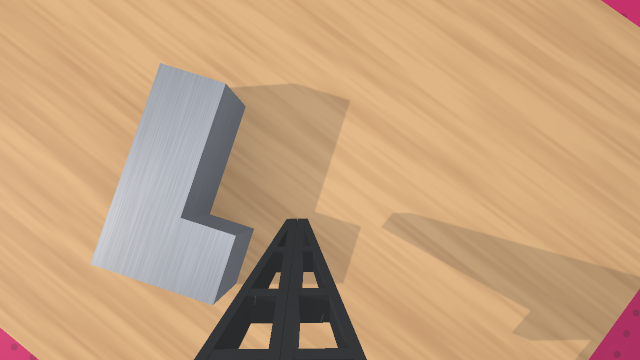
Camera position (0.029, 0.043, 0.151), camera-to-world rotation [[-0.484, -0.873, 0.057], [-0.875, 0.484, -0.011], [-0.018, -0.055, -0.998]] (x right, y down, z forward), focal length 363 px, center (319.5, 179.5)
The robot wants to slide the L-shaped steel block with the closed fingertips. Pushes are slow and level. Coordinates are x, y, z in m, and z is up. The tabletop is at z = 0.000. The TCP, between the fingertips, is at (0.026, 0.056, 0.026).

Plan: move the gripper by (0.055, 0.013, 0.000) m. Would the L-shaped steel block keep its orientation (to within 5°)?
No.

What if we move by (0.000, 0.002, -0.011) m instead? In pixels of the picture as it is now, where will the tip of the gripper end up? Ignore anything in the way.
(294, 227)
